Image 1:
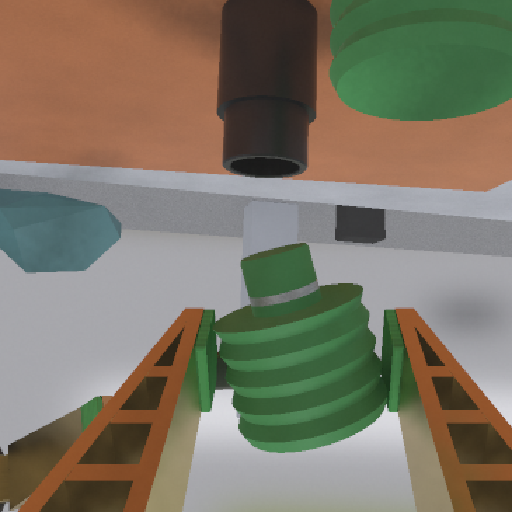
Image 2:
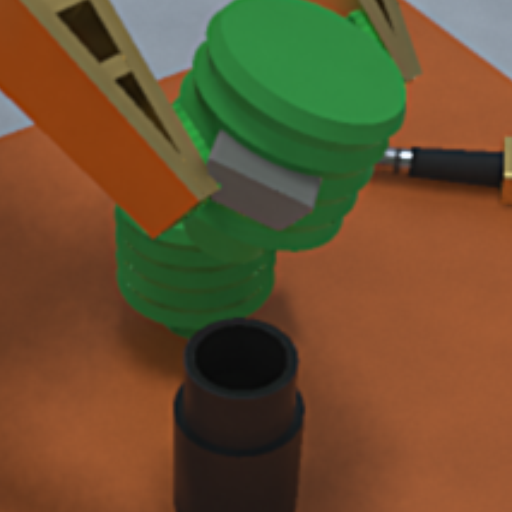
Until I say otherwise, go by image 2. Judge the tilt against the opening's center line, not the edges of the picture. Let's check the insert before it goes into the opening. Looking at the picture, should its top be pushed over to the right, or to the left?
Left
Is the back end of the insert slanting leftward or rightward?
It slants rightward.
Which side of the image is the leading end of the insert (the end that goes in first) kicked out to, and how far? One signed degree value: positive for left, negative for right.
20.9°
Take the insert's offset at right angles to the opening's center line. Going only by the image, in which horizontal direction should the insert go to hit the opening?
Rightward
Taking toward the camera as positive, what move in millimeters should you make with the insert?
8.6 mm
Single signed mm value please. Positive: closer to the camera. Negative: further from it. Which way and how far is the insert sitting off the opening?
-8.6
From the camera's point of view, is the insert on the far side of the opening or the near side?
The far side
